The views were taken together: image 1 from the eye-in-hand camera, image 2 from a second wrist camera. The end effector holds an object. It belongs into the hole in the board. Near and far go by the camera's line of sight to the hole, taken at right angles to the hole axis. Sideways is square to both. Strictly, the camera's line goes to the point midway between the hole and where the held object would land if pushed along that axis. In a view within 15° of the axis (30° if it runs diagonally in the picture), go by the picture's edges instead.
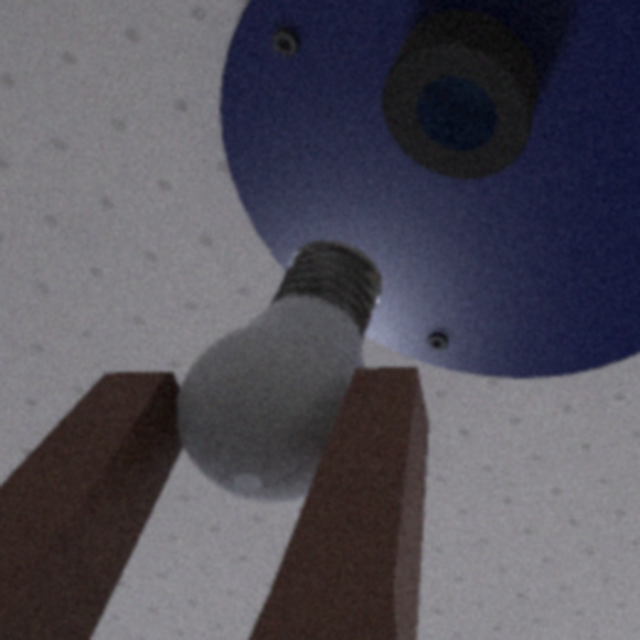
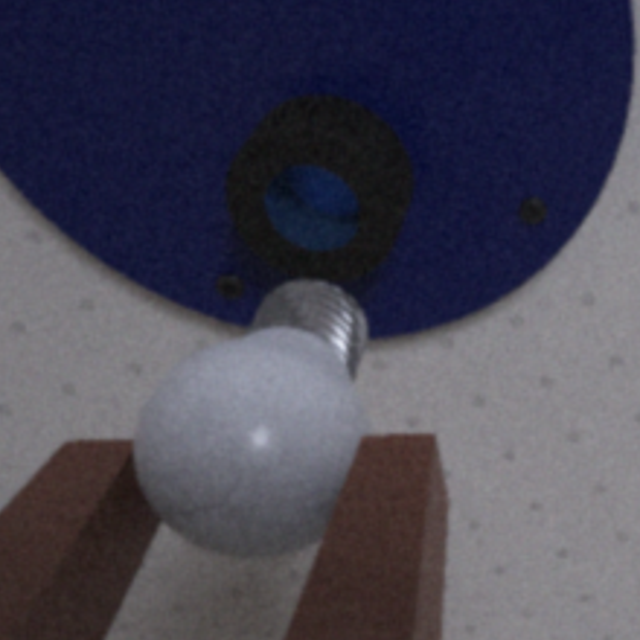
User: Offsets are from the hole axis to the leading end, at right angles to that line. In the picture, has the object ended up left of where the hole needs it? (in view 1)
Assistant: Yes
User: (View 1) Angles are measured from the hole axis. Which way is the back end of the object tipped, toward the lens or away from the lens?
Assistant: Away from the lens
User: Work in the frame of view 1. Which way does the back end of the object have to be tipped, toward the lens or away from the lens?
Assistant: Toward the lens
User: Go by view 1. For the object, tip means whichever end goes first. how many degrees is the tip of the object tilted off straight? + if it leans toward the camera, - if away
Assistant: +4°
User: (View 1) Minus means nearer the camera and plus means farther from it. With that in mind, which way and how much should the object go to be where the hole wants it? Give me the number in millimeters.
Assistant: -7.6 mm
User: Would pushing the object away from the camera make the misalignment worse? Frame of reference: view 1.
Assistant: Yes
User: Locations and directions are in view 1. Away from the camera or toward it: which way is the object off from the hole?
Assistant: away
